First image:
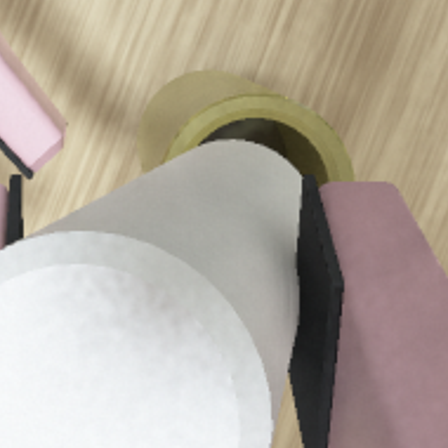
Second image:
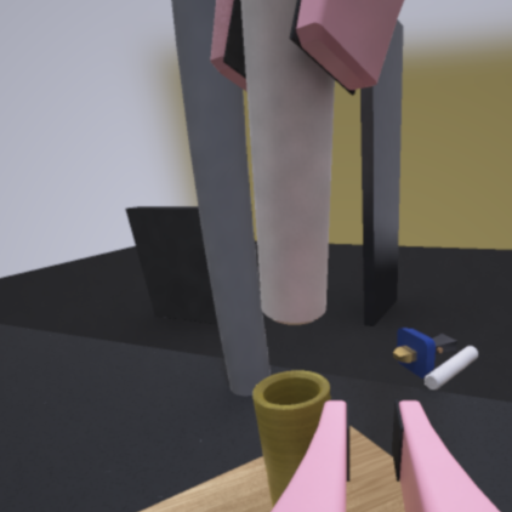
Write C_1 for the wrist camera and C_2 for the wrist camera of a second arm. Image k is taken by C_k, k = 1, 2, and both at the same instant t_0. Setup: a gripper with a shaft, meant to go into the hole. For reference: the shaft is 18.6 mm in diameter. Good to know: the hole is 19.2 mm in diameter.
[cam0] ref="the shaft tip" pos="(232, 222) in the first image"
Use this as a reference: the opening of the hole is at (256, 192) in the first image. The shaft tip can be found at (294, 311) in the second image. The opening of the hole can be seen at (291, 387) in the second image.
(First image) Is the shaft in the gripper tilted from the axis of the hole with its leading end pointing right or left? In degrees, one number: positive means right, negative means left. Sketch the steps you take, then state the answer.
Leading end at (232, 222)
50 mm back along its center line: (183, 287)
If it were straight, that would be at (294, 311)
The difference has a component of 110.5 px left
At about 12.75 px/mm, that's 110.5 / 12.75 = 8.7 mm
Its rear end leans asin(8.7 / 50) = 10° that way, so its leading end points right
Final answer: +10
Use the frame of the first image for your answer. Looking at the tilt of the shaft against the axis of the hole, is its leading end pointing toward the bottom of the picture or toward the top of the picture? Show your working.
Leading end at (232, 222)
50 mm back along its center line: (183, 287)
If it were straight, that would be at (294, 311)
The difference has a component of 22.1 px toward the top of the picture
At about 12.62 px/mm, that's 22.1 / 12.62 = 1.8 mm
Its rear end leans asin(1.8 / 50) = 2° that way, so its leading end points toward the bottom of the picture
Final answer: down
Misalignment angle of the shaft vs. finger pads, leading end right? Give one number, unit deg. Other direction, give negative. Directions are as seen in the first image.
+10
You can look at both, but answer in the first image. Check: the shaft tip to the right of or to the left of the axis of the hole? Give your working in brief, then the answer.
Leading end at (232, 222), hole at (256, 192)
Gap along the axis ≈ 28.0 mm
Pushed straight in, it lands at (211, 192)
Its miss has a component of 44.9 px left
Scale that way ≈ 7.75 px/mm
Offset = 44.9 / 7.75 = 5.8 mm
Final answer: left
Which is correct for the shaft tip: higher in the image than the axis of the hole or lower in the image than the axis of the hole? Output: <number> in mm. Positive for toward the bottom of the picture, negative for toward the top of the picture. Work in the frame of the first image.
0.0
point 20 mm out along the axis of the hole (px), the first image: (275, 213)
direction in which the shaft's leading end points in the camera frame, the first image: [0.18, -0.02, 0.98]
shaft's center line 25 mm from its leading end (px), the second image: (293, 224)
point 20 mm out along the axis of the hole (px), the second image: (284, 332)
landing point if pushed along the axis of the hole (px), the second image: (302, 393)
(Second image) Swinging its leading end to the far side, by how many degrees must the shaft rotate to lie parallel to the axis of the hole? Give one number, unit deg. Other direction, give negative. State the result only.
-9
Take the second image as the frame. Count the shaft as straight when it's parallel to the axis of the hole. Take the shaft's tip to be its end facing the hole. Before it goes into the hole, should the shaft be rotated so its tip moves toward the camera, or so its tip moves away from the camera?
It should be rotated so its tip moves toward the camera.
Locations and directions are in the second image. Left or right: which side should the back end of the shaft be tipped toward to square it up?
Left
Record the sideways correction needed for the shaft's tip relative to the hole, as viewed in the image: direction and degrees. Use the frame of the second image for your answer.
Right, 5°
